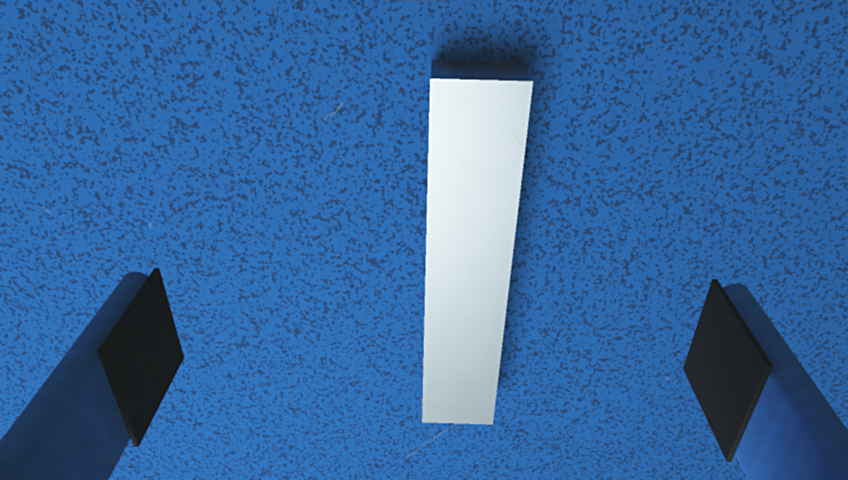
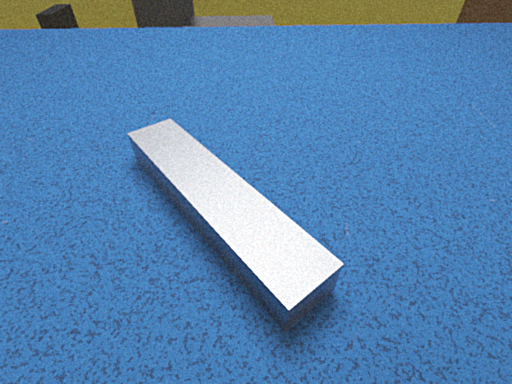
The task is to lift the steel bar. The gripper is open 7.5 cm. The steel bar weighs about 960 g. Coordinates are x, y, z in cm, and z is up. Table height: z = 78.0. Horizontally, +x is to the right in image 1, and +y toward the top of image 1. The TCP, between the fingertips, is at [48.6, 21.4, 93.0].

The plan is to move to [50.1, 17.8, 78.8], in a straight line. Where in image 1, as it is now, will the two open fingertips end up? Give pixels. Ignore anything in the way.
[377, 144] and [579, 148]

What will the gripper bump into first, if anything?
Nothing

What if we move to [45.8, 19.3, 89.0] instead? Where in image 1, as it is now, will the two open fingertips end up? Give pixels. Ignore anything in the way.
[136, 268] and [477, 275]

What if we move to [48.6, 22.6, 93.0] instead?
[152, 242] and [719, 253]

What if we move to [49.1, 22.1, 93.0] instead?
[198, 272] and [748, 283]
